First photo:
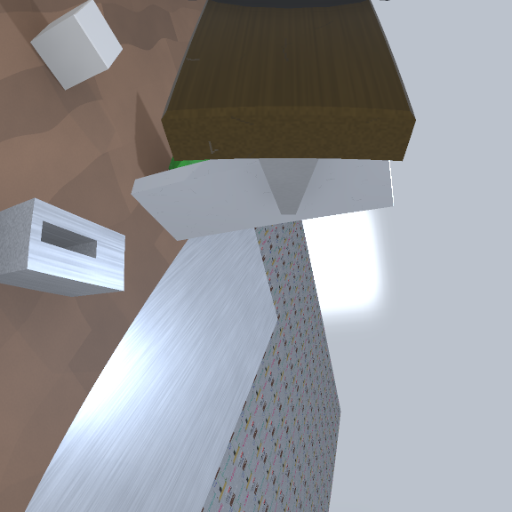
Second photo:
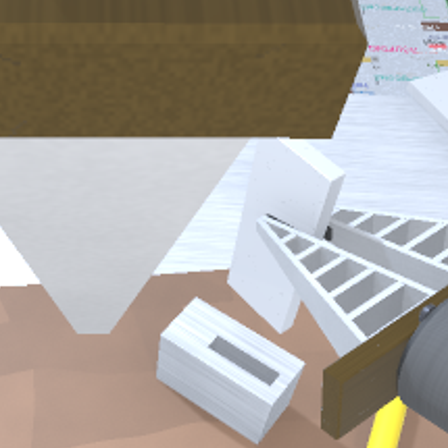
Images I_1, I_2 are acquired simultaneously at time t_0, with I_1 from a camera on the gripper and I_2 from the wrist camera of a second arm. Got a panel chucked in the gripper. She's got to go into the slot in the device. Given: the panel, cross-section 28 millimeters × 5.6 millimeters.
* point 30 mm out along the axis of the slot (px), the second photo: [255, 316]
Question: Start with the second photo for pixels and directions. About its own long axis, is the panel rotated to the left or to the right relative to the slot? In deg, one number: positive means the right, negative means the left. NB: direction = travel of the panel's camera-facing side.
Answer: -16
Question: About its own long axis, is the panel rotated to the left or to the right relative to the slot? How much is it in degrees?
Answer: 16° left
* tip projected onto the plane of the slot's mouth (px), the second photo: [241, 366]
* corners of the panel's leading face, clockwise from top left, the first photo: [134, 179], [178, 227], [176, 240], [130, 194]
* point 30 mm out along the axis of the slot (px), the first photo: [130, 227]
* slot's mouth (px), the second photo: [243, 360]
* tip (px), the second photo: [258, 304]
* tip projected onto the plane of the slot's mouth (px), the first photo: [69, 233]
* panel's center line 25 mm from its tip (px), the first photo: [226, 197]
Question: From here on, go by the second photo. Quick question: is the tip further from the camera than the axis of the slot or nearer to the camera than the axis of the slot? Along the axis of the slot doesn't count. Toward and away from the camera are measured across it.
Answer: nearer
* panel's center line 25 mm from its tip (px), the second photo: [271, 259]
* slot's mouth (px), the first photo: [70, 240]
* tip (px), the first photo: [156, 212]
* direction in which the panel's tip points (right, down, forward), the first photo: [-0.96, 0.13, 0.24]
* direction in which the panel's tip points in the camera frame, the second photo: [0.01, 0.56, 0.83]
